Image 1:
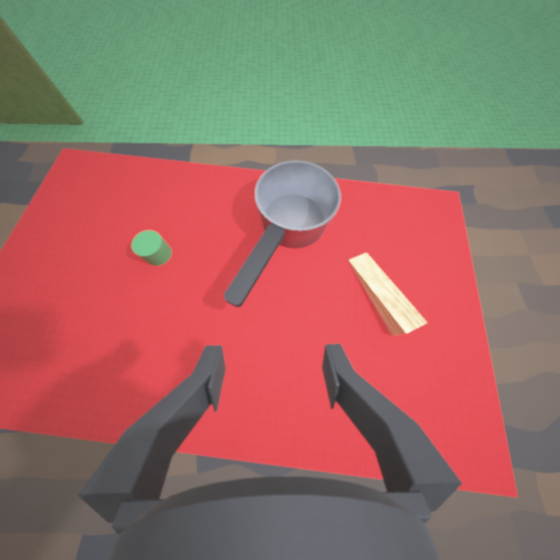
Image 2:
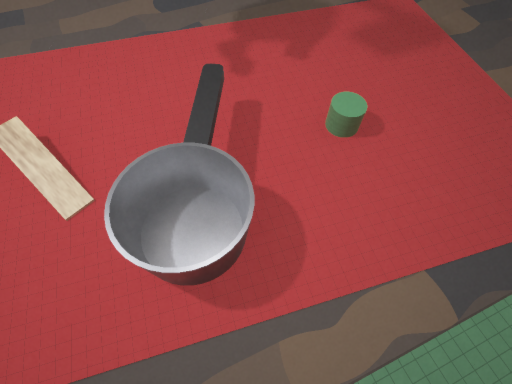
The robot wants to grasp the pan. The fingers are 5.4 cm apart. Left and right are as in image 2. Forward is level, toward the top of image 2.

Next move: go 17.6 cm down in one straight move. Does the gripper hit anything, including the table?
Yes
